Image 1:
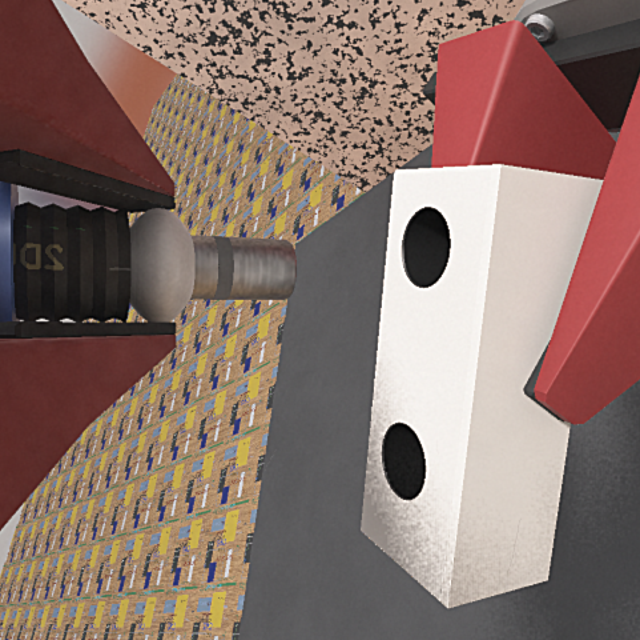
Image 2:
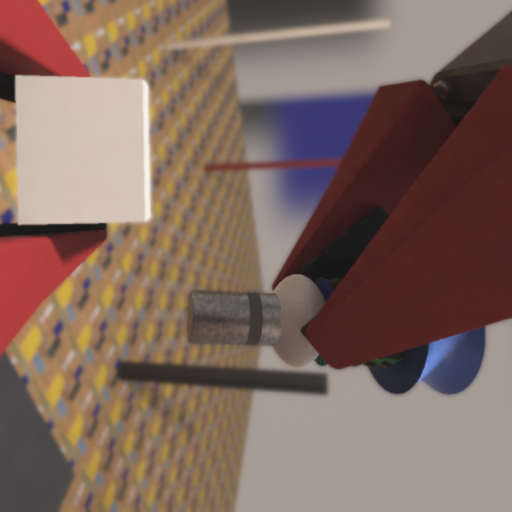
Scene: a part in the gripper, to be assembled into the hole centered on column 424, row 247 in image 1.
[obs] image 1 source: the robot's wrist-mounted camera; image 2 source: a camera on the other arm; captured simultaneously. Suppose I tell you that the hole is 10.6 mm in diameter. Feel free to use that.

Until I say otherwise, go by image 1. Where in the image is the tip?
(286, 270)
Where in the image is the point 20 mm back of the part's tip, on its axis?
(167, 266)
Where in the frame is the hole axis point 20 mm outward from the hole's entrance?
(291, 239)
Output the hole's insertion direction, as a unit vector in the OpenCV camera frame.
[0.88, -0.01, 0.48]
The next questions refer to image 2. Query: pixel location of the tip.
(189, 316)
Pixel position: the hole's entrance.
(149, 164)
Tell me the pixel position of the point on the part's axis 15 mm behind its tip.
(265, 319)
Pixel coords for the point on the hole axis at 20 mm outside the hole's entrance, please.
(260, 164)
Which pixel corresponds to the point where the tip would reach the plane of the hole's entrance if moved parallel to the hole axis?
(152, 318)
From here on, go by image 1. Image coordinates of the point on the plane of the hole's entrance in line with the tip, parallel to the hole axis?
(323, 271)
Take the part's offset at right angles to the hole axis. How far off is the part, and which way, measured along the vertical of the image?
4.4 mm toward the bottom
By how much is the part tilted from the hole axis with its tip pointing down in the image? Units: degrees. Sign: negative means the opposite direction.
-1
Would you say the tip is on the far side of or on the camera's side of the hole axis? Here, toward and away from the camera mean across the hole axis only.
Far side
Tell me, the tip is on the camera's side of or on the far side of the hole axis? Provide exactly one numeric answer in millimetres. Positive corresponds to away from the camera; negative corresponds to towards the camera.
28.9
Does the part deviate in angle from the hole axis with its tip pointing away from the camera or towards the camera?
Towards
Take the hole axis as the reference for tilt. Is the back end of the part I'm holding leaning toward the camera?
No.
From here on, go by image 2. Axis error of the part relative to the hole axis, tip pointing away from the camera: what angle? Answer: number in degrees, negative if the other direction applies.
-1
